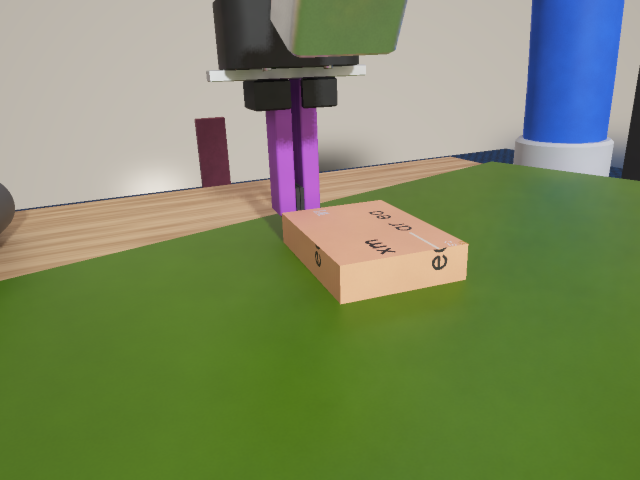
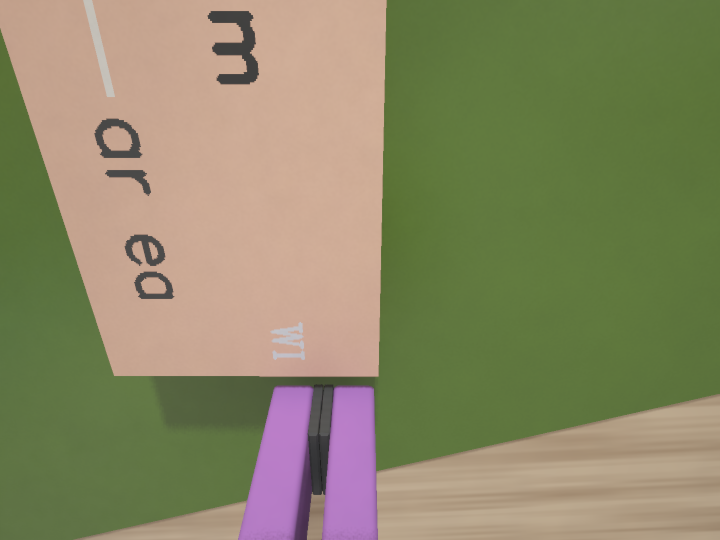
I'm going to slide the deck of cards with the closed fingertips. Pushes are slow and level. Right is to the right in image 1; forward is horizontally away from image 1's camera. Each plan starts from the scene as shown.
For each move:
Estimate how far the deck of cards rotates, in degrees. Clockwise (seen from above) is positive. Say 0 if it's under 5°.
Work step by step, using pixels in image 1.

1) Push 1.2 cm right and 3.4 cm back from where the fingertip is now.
Center of mass: (364, 242)
Path: (295, 210) to (315, 226)
Looking along the push, its line passes 1.8 cm right of the center of mass.
Pushing on the right turns it counterclockwise.
Answer: -6

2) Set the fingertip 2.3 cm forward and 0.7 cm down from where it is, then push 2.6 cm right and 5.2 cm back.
Center of mass: (364, 242)
Path: (298, 210) to (340, 233)
The line of the push goes through the center of mass.
That leaves almost no lever to turn it.
Answer: 0

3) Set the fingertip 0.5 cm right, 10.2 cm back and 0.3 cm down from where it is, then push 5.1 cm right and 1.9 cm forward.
Center of mass: (364, 242)
Path: (297, 281) to (410, 261)
Looking along the push, its line passes 3.6 cm right of the center of mass.
Pushing on the right turns it counterclockwise.
Answer: -42

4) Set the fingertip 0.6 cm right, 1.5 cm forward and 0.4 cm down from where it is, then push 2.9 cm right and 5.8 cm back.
Center of mass: (364, 242)
Path: (306, 209) to (356, 236)
Looking along the push, its line passes 0.1 cm left of the center of mass.
That leaves almost no lever to turn it.
Answer: 0

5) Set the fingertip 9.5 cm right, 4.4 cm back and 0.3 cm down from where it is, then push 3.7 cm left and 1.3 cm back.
Center of mass: (364, 242)
Path: (470, 231) to (405, 242)
Looking along the push, its line passes 1.3 cm left of the center of mass.
Pushing on the left turns it clockwise.
Answer: 6
